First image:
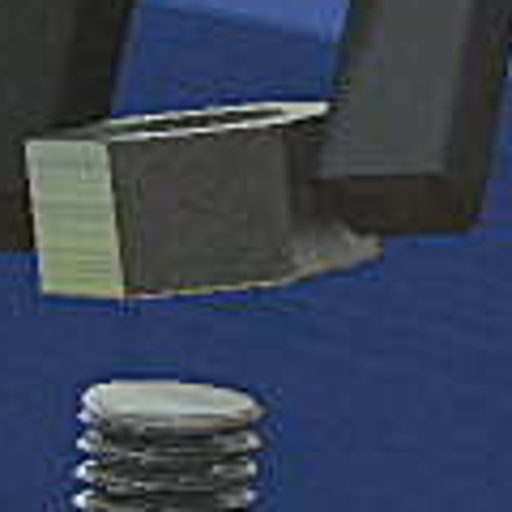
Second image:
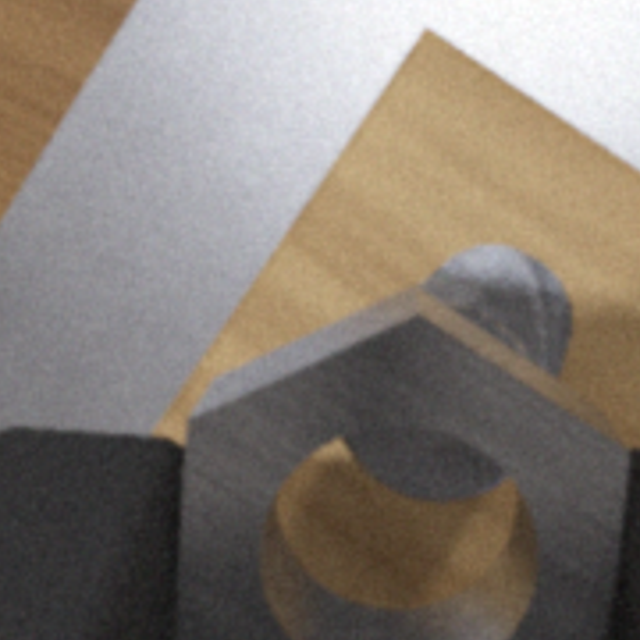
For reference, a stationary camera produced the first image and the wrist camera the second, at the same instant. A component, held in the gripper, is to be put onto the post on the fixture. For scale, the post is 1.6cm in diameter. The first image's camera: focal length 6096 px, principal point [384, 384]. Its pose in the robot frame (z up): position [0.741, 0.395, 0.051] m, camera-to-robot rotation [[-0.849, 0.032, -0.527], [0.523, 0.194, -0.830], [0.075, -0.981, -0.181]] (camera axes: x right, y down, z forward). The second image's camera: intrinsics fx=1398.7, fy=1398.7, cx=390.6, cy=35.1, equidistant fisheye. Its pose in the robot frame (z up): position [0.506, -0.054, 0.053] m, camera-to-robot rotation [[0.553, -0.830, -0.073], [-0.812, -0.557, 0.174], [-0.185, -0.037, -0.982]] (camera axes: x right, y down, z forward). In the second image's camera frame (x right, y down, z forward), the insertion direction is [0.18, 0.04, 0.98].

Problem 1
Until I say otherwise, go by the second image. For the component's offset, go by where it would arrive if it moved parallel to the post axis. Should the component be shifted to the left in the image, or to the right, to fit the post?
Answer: It should be shifted to the right.
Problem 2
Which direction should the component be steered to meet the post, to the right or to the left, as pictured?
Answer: It should be steered to the right.
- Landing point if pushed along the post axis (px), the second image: [422, 459]
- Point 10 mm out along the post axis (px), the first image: [179, 284]
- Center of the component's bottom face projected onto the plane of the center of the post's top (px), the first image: [202, 392]
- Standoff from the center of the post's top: 1.03 cm
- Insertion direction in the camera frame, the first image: [-0.08, 0.98, 0.18]
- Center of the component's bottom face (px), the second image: [397, 497]
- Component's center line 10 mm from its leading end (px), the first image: [198, 162]
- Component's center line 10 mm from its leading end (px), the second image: [398, 542]
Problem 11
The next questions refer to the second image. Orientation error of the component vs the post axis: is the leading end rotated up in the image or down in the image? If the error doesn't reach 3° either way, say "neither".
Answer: neither
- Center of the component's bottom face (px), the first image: [210, 276]
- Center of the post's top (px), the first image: [171, 397]
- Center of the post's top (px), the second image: [435, 405]
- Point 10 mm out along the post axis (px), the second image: [412, 438]
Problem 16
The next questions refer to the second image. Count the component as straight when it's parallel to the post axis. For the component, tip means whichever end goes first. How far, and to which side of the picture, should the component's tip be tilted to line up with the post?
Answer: 11° to the right
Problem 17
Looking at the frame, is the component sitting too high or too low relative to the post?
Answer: Too low
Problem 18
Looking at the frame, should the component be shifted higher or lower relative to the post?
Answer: Higher
